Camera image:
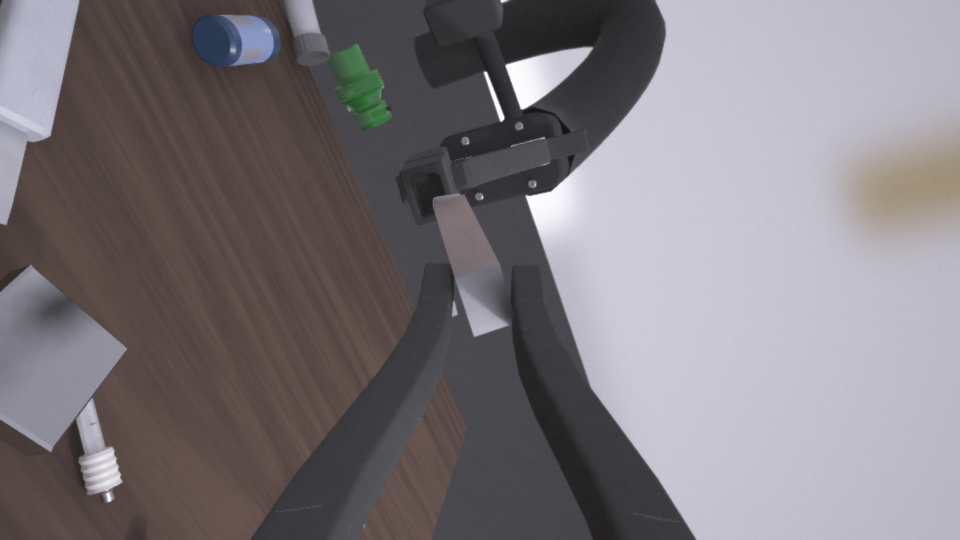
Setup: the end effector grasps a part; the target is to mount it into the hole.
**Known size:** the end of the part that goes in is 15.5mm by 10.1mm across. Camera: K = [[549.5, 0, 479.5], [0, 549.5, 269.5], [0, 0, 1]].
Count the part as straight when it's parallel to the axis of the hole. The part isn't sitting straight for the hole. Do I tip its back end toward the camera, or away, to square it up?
Away

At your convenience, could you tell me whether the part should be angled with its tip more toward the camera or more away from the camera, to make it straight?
Toward

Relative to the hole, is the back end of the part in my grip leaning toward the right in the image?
Yes

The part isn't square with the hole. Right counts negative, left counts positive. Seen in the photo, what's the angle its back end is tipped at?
-10°

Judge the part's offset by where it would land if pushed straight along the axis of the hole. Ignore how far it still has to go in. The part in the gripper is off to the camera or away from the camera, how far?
Away from the camera, 1 mm.

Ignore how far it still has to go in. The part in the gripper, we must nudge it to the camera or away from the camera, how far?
To the camera, 1 mm.

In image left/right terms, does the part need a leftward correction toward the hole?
Yes

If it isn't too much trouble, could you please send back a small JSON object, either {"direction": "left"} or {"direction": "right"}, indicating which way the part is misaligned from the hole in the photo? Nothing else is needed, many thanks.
{"direction": "right"}

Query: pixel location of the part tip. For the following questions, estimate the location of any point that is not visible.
(451, 213)

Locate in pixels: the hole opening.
(428, 194)

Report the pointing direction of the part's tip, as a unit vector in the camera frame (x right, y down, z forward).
[-0.17, -0.40, 0.90]

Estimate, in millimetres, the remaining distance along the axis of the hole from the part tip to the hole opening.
11 mm

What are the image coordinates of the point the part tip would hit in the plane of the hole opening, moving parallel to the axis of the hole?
(453, 202)
